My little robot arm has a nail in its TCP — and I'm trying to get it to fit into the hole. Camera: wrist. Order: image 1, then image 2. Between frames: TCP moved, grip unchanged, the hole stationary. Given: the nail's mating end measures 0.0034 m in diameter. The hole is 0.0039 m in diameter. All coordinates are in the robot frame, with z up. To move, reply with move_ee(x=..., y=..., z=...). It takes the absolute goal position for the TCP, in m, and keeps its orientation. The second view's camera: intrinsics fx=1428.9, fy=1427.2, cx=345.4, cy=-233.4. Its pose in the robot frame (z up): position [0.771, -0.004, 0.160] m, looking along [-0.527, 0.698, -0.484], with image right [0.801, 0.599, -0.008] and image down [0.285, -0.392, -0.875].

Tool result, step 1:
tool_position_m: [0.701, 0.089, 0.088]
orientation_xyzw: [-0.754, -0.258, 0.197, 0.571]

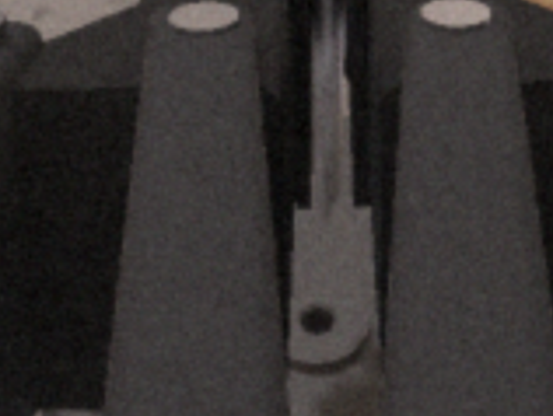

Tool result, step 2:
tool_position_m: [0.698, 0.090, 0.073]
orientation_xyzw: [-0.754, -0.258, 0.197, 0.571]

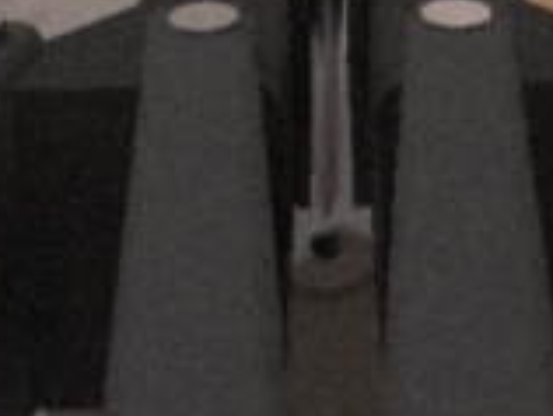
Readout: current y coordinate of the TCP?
0.090 m

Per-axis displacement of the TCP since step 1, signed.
[-0.003, 0.001, -0.015]

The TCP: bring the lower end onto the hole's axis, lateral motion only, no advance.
move_ee(x=0.699, y=0.088, z=0.073)

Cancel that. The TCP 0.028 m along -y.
move_ee(x=0.698, y=0.062, z=0.073)
